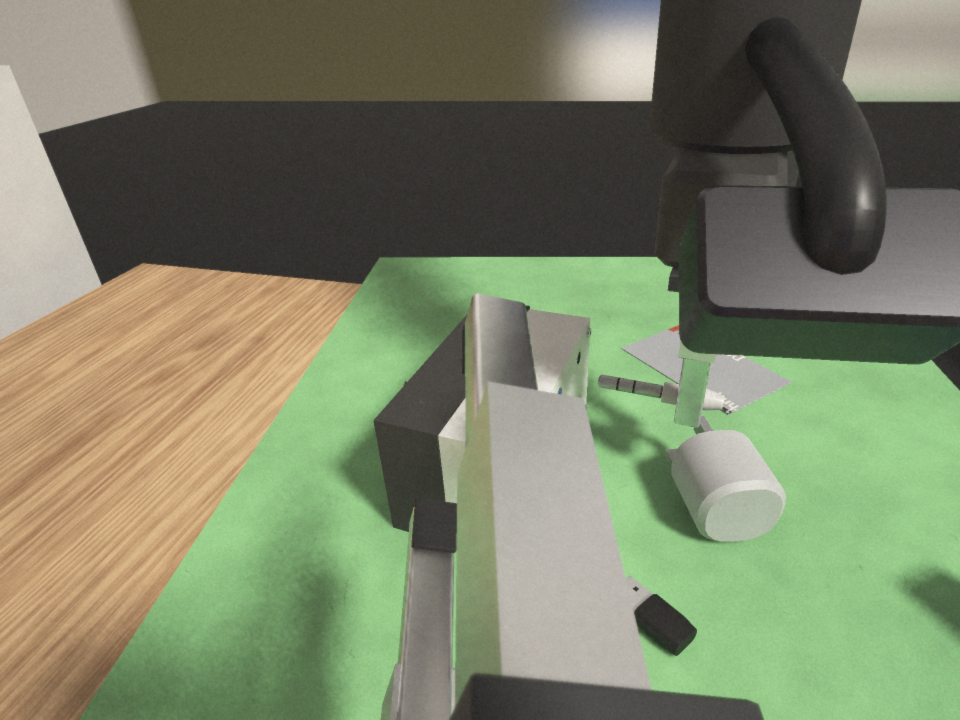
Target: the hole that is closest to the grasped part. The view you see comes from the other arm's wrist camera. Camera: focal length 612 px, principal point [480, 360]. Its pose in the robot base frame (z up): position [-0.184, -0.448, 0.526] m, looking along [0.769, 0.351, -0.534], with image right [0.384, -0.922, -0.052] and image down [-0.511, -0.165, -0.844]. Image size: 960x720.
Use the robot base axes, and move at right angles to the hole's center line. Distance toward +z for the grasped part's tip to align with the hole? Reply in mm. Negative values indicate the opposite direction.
+6.0
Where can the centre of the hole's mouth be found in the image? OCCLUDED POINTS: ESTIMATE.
[578, 357]
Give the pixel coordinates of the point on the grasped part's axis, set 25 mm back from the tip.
[651, 390]
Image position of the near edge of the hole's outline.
[577, 357]
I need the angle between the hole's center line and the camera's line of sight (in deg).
78
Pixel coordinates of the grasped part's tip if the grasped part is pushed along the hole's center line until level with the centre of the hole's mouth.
[574, 376]
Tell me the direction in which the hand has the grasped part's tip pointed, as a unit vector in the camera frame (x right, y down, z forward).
[-0.92, -0.17, 0.35]
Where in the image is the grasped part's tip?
[598, 380]
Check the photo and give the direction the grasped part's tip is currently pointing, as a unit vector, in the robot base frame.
[0.00, 1.00, 0.00]
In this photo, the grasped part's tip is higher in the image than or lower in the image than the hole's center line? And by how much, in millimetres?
9.2 mm lower
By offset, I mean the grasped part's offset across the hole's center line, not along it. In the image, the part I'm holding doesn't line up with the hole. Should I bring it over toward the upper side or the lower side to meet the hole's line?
upper
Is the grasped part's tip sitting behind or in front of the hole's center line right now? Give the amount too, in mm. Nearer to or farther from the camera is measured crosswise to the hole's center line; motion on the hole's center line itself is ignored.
Unclear from this view: somewhere between 5.0 mm in front and 6.0 mm behind. A closer look or another angle would help.
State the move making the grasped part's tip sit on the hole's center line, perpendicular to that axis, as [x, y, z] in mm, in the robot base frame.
[7.5, 0.0, 6.0]
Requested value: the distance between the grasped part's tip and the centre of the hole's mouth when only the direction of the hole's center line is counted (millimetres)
12.0
